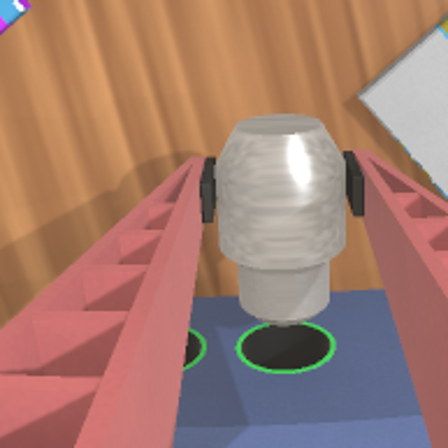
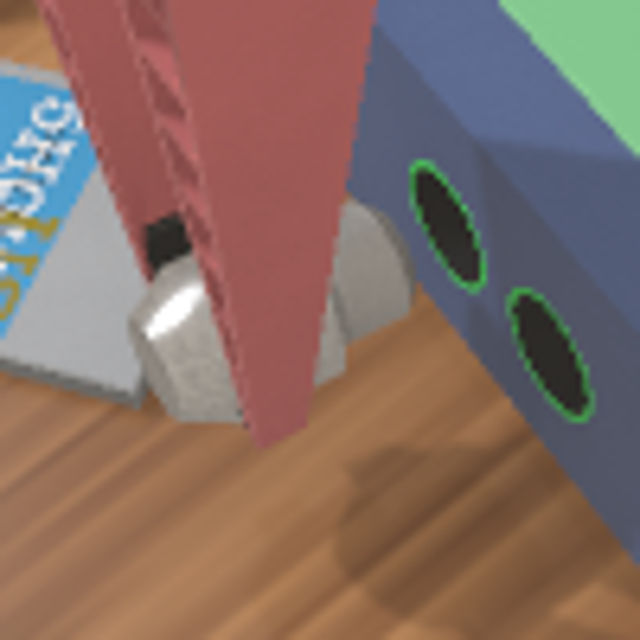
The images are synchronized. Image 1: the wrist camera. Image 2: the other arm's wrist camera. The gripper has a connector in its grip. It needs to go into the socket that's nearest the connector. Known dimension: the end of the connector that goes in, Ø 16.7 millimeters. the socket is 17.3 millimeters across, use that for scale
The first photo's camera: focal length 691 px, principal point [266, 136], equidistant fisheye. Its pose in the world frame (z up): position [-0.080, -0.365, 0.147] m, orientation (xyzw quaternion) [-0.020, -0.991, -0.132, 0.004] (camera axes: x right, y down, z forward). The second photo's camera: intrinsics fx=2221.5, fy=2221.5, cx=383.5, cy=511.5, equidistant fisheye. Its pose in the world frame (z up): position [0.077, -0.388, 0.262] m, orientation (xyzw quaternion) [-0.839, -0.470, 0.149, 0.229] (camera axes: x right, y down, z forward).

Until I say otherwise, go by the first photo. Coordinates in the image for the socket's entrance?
[285, 345]
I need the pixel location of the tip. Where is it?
[285, 309]
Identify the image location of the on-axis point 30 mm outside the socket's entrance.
[280, 200]
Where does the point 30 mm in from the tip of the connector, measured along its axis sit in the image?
[279, 156]
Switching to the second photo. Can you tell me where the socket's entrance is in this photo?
[447, 226]
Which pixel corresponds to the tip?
[394, 250]
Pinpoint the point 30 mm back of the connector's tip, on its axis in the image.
[193, 349]
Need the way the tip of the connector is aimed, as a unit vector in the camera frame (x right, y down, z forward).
[0.86, -0.45, 0.25]
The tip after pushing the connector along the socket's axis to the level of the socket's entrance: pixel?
[446, 225]
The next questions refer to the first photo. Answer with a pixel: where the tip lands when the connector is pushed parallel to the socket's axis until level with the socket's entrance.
[286, 346]
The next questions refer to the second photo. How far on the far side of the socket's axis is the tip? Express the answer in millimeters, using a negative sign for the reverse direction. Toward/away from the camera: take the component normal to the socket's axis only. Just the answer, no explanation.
-0.1
